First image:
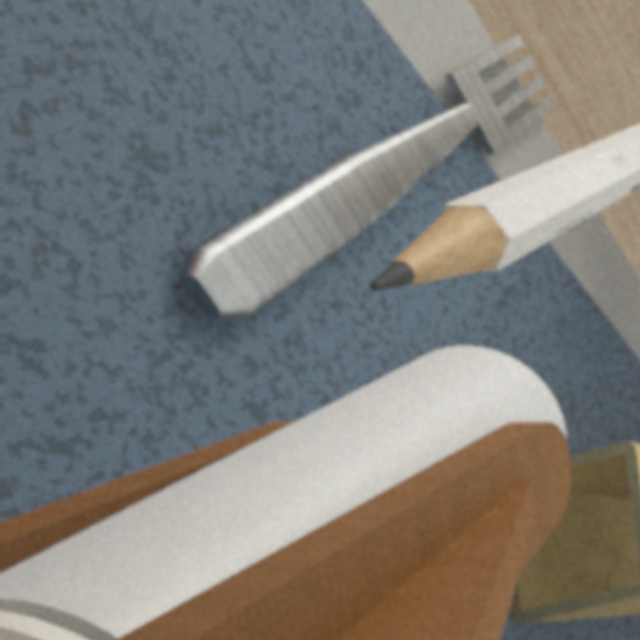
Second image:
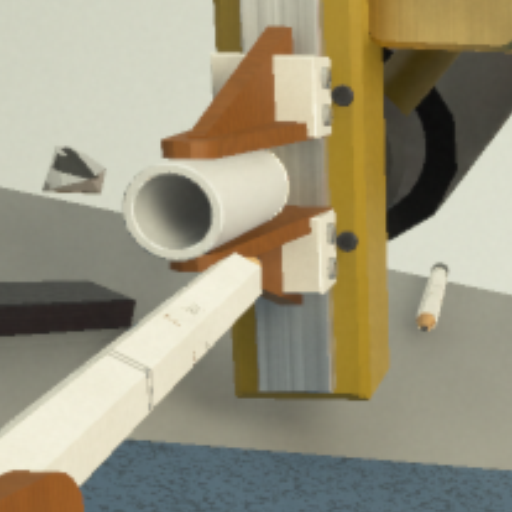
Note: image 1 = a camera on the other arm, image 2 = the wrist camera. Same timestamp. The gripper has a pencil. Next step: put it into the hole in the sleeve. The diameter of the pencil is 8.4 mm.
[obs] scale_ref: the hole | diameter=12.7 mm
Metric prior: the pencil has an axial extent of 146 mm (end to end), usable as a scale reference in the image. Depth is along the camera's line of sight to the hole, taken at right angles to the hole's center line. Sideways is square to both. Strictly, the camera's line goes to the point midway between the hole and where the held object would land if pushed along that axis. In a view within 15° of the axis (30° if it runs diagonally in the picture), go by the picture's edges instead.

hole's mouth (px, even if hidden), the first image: [479, 429]
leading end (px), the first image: [373, 286]
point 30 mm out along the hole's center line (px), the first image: [601, 343]
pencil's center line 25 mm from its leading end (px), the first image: [501, 223]
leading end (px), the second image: [257, 260]
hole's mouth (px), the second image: [172, 212]
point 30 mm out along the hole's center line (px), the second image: [103, 238]
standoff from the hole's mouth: 0.2 mm
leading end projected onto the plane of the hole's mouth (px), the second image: [258, 260]
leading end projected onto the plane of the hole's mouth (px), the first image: [372, 287]
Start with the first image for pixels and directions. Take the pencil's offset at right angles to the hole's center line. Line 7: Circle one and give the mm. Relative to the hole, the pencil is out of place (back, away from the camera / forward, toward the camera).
Back, away from the camera, 0.7 mm
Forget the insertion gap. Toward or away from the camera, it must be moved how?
Toward the camera
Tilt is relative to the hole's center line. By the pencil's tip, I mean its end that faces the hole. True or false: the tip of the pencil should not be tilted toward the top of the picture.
False
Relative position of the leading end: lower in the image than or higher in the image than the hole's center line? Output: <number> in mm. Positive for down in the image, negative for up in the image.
-15.6
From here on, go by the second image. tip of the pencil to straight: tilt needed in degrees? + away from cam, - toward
-4°
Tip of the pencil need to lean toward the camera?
Yes
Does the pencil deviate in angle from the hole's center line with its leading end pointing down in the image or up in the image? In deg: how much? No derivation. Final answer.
2° up
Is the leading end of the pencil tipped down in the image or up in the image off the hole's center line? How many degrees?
2° up
